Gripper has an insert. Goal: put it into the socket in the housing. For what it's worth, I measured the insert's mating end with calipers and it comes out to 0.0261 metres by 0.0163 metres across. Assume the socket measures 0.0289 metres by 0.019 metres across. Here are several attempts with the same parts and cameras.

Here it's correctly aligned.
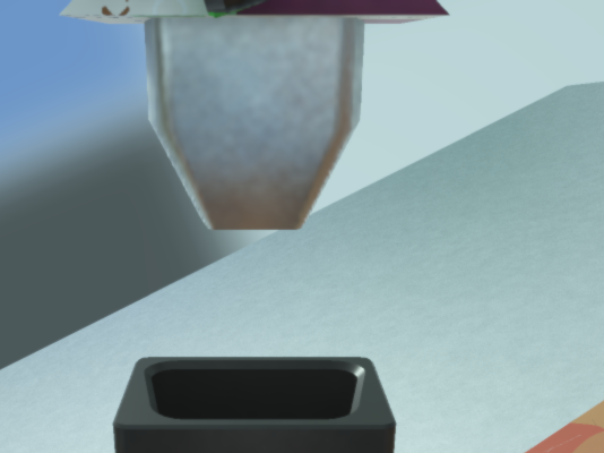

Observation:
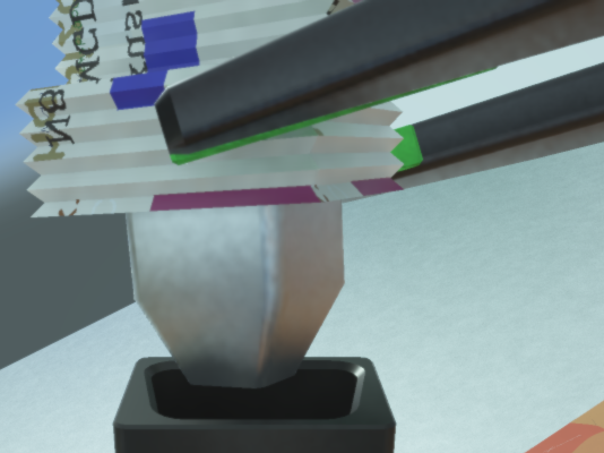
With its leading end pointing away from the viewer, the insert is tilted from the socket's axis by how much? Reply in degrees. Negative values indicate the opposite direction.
-8
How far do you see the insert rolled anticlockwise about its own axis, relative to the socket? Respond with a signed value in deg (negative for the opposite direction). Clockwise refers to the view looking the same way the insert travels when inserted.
-26
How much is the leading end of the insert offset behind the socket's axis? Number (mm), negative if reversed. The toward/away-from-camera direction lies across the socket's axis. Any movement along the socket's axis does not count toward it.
-0.1

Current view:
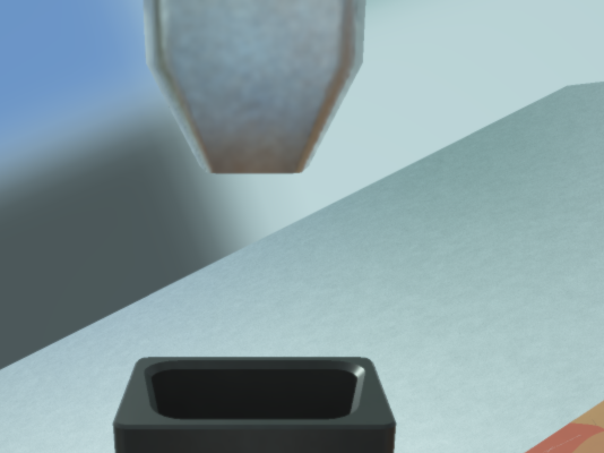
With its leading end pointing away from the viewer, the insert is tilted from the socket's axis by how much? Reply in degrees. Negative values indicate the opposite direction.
0
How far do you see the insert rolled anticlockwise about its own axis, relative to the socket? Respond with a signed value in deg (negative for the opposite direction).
0
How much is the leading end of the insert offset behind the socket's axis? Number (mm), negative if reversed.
0.0

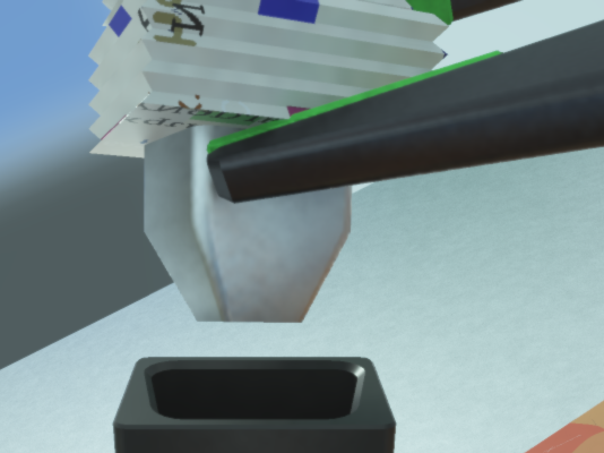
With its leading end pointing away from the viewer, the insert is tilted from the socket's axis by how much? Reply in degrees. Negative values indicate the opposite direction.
-17
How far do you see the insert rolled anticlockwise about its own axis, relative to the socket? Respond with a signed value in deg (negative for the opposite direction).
+22
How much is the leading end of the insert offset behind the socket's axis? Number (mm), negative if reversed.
+2.2

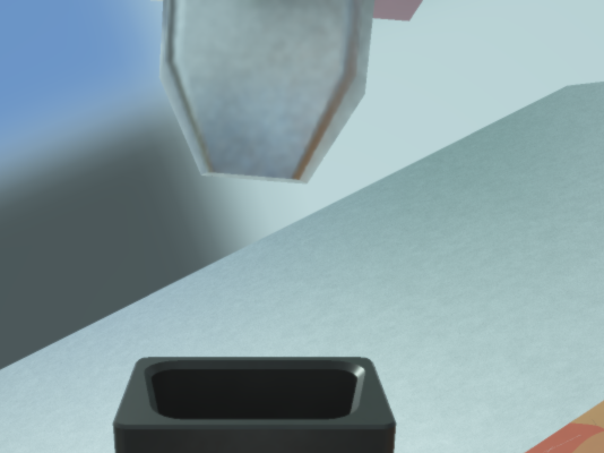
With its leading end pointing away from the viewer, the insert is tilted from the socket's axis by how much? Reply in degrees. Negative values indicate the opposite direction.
-11
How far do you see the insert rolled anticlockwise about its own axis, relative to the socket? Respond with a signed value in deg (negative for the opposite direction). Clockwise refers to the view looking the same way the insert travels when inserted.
-2
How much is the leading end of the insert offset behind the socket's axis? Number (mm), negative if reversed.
+2.2

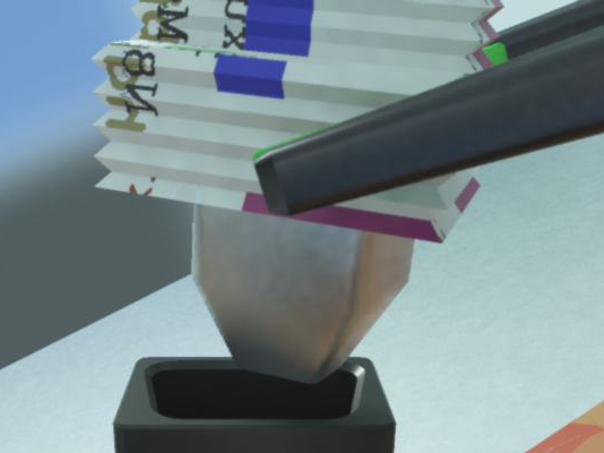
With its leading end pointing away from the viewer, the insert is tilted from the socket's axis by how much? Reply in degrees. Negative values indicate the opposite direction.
+4
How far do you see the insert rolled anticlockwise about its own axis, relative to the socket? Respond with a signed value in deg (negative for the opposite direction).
-21
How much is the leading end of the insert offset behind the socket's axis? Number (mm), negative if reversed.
-2.2

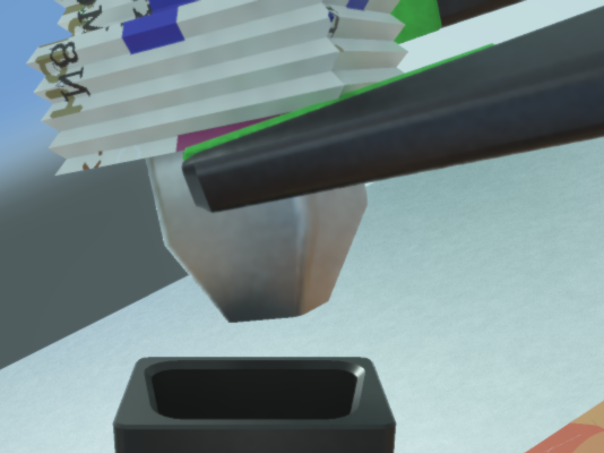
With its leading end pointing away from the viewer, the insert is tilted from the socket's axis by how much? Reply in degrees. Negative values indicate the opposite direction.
-5
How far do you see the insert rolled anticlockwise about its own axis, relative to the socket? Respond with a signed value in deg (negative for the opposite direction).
-23
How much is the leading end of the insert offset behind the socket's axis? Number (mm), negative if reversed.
+5.2

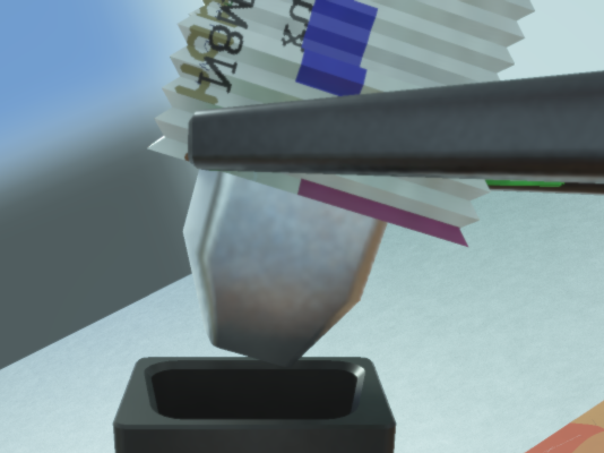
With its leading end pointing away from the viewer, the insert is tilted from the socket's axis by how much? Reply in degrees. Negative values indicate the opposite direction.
-2
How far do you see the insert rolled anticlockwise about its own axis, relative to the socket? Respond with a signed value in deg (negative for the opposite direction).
+1
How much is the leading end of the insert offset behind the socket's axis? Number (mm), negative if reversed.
+4.5
